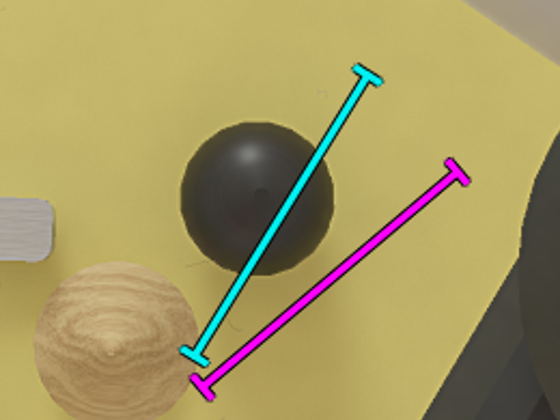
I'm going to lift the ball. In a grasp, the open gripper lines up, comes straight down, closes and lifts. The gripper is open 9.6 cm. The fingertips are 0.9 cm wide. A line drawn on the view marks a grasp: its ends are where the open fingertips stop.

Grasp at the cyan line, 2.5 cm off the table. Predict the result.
It's held firmly, and lifts cleanly.
